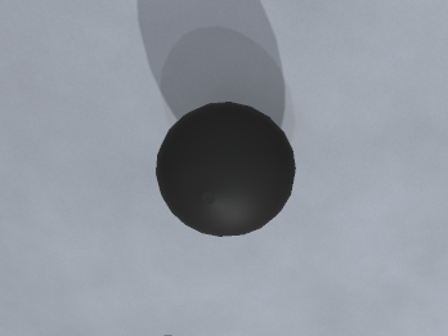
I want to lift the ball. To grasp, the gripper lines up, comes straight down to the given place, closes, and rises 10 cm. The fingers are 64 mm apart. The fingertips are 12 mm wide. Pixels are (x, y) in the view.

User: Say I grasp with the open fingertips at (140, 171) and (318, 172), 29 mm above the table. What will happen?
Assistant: It's held firmly, and lifts cleanly.
